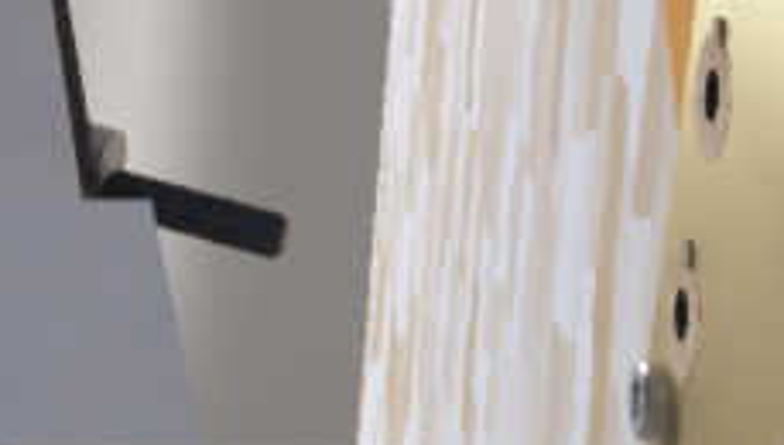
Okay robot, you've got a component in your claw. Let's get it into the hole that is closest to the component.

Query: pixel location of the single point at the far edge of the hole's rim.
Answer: (674, 314)
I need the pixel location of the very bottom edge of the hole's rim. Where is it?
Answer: (681, 342)
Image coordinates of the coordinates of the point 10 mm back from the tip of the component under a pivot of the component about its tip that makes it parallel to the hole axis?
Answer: (150, 223)
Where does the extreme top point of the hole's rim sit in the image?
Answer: (682, 287)
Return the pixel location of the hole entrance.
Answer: (681, 315)
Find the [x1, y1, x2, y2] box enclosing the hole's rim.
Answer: [674, 287, 688, 342]
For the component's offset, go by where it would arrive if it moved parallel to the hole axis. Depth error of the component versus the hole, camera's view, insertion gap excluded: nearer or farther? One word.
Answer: farther
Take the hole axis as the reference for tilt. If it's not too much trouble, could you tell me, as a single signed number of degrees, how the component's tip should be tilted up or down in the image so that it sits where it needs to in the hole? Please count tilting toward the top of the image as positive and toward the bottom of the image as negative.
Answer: +9.4°
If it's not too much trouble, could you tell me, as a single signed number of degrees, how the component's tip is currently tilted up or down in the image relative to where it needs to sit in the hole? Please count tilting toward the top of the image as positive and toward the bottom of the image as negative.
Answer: -9.4°
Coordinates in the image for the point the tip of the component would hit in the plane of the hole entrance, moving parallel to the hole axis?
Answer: (673, 281)
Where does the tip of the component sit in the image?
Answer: (284, 238)
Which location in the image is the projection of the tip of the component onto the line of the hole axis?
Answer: (284, 270)
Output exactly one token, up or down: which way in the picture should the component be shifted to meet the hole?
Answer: down
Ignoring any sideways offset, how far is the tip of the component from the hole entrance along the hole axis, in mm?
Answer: 27.8 mm
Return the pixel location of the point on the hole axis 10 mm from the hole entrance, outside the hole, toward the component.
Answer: (536, 298)
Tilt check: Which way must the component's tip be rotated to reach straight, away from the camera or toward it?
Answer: The tip must be rotated 12.5° away from the camera.
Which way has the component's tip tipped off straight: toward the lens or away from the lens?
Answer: Toward the lens, by 12.5°.
